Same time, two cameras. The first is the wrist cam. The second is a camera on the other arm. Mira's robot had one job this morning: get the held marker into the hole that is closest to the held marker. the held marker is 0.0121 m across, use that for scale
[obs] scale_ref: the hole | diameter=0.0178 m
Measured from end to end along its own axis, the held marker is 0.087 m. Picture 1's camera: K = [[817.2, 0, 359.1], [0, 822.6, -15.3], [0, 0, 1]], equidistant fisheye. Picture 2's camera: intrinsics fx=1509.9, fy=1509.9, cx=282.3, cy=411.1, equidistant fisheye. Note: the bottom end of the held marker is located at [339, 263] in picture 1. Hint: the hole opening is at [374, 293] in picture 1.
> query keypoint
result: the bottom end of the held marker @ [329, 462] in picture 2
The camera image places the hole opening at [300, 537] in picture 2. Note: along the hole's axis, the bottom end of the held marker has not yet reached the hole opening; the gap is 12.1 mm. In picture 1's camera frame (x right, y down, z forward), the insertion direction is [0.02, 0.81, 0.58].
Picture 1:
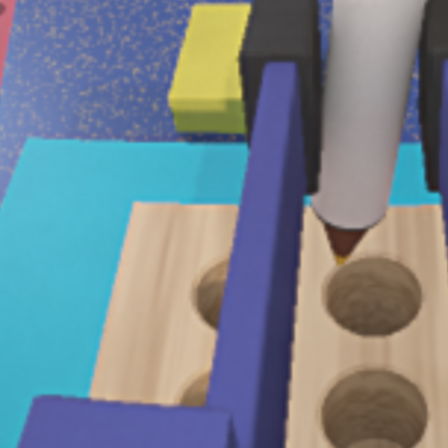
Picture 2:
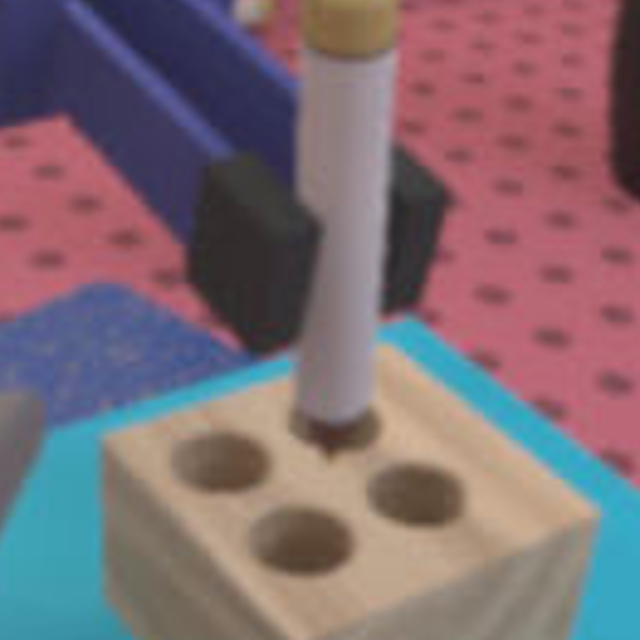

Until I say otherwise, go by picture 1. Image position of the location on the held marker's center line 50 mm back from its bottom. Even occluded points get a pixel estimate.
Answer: [377, 13]
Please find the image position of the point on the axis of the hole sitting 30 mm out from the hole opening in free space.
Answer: [372, 188]
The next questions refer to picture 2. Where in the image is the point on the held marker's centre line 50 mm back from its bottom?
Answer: [341, 212]
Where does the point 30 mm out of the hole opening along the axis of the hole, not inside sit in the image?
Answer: [314, 385]
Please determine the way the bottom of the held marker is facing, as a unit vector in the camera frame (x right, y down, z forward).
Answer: [-0.01, 0.71, 0.70]
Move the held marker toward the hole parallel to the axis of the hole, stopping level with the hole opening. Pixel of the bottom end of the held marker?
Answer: [323, 521]
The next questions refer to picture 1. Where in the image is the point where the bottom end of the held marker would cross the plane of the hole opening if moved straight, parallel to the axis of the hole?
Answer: [342, 301]
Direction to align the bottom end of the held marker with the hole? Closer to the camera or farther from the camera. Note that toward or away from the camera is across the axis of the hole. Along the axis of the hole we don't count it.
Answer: Farther
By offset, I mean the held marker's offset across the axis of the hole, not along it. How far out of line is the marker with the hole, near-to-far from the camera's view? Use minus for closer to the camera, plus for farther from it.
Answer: -1 mm
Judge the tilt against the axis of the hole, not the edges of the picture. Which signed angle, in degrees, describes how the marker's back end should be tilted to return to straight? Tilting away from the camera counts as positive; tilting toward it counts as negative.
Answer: -6°
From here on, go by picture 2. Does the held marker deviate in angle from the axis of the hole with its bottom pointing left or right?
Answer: Right
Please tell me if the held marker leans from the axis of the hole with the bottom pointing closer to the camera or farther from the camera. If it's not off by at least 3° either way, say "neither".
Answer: Farther
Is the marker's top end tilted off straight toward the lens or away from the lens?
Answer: Toward the lens, 10 degrees.
